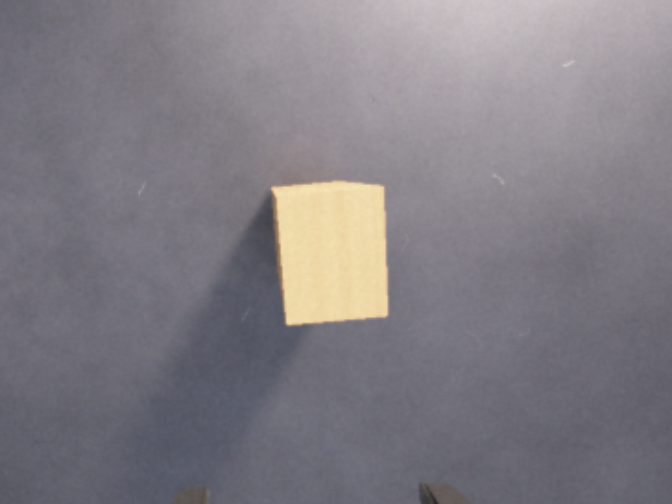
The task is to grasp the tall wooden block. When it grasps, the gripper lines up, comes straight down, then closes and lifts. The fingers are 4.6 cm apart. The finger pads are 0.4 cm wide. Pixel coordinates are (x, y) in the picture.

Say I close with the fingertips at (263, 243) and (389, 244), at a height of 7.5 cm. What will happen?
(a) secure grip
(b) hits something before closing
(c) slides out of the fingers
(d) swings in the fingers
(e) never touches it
a
